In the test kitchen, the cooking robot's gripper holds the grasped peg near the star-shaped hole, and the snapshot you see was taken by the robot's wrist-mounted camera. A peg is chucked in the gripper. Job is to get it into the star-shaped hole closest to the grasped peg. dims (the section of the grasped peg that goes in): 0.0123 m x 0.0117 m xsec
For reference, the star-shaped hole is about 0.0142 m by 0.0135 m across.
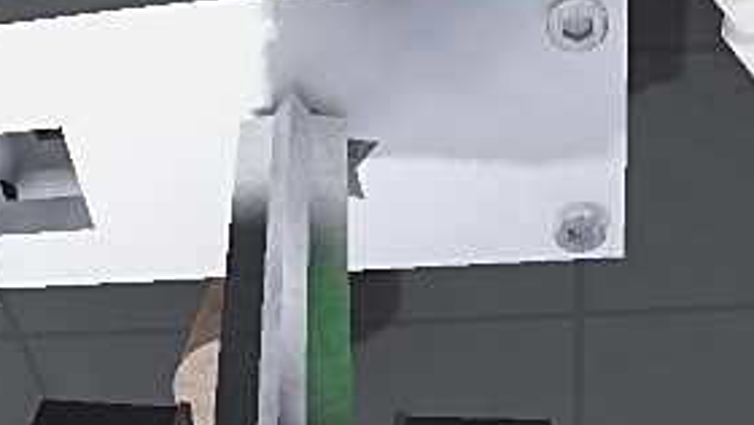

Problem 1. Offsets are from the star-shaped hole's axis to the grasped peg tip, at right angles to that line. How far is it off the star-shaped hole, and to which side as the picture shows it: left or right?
3.9 mm to the left

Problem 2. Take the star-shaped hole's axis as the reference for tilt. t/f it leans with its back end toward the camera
false

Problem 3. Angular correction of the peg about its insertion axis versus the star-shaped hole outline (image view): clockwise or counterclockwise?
counterclockwise

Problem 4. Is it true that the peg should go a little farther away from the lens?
Yes

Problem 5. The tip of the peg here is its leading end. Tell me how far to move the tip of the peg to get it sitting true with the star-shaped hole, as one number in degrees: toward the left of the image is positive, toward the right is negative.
-7°

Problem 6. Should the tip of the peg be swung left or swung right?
It should be swung right.
